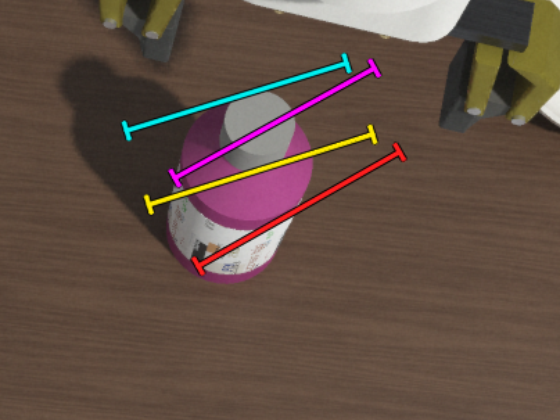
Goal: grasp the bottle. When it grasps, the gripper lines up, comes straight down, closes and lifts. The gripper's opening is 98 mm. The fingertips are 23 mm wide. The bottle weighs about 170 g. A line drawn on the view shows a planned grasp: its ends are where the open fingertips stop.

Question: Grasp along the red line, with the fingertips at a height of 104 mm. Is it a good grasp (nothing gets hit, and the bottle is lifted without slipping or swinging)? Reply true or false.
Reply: false
